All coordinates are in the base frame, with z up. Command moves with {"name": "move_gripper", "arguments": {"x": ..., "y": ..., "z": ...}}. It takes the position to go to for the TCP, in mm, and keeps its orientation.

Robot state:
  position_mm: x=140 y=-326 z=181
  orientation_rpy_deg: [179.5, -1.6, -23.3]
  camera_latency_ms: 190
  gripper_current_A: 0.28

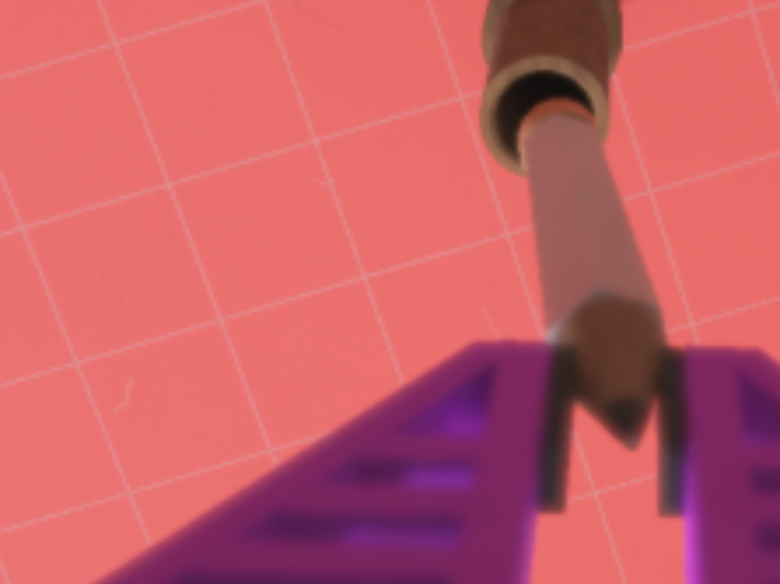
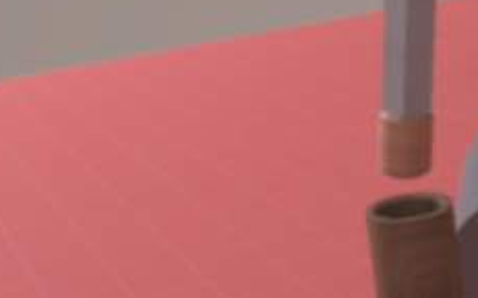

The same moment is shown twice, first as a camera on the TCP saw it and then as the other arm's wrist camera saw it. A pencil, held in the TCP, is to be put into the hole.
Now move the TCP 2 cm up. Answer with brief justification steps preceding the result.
Now at x=140 y=-326 z=181
Move by x=0 y=0 z=20
x: 140 + 0 = 140
y: -326 + 0 = -326
z: 181 + 20 = 201
So: {"name": "move_gripper", "arguments": {"x": 140, "y": -326, "z": 201}}
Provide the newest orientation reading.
[179.5, -1.6, -23.3]
